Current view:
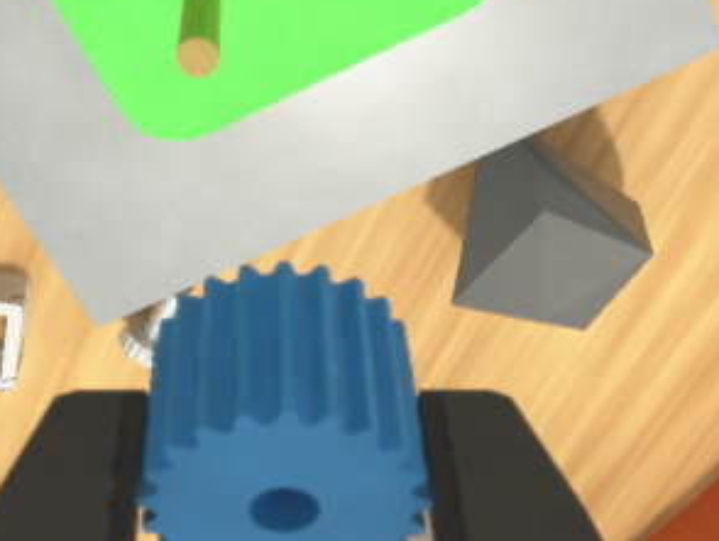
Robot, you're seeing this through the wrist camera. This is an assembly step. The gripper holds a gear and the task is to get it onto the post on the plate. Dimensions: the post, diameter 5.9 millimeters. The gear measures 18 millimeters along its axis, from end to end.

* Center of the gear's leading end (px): (281, 355)
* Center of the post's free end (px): (197, 58)
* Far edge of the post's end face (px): (197, 78)
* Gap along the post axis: 49.3 mm
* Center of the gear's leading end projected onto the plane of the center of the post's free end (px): (268, 131)
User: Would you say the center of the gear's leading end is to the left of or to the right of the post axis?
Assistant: Right
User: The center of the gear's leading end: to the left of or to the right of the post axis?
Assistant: Right
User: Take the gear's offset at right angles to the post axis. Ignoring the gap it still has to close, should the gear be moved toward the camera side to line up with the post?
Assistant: Yes
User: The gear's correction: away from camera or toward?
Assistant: Toward the camera.
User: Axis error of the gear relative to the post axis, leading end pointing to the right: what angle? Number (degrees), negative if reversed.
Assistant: 1
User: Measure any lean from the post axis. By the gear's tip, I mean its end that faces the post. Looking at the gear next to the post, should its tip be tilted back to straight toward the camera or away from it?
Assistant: Its tip should be tilted back away from the camera.
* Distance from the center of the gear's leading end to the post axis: 14.7 mm
